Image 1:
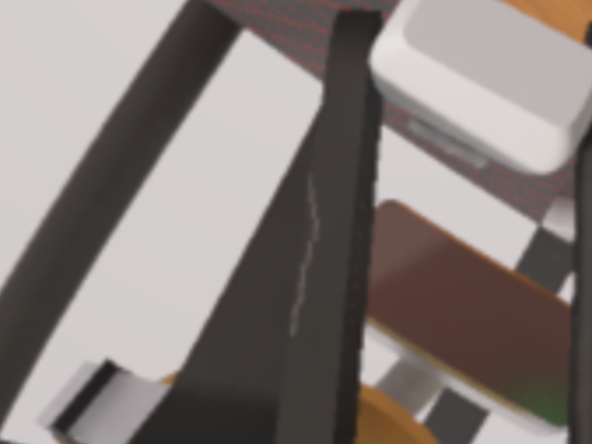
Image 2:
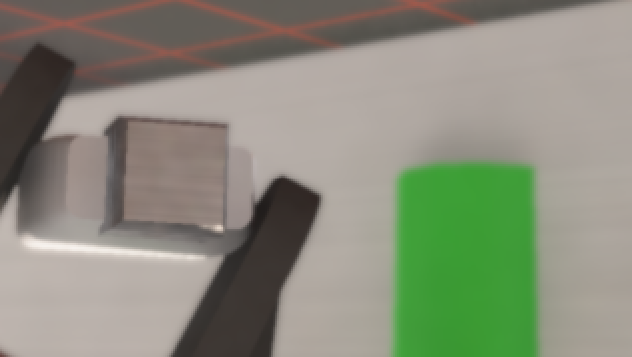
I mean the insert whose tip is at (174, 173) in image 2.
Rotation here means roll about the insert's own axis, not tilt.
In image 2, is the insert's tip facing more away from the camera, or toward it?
Toward

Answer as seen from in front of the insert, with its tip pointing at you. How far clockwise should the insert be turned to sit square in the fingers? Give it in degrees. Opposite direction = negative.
26

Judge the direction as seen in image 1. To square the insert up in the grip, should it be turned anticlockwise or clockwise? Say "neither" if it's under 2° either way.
Anticlockwise

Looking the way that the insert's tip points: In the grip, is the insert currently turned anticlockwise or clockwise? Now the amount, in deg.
Clockwise, 26°

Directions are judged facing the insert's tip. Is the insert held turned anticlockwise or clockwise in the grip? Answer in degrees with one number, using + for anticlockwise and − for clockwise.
26
